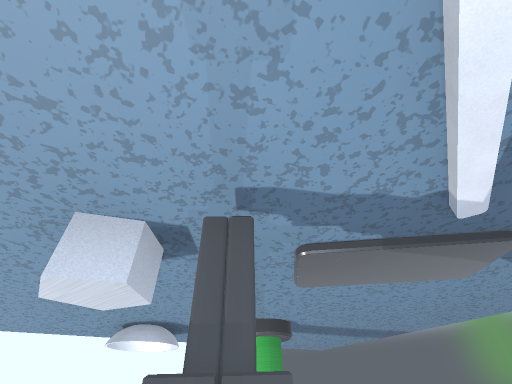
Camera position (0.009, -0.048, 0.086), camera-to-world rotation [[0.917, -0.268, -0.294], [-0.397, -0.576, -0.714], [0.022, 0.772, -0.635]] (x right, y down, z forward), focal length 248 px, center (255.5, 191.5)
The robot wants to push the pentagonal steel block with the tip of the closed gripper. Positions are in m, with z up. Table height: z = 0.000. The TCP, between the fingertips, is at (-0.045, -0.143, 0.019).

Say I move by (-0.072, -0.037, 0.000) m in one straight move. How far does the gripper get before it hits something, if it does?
About 0.069 m
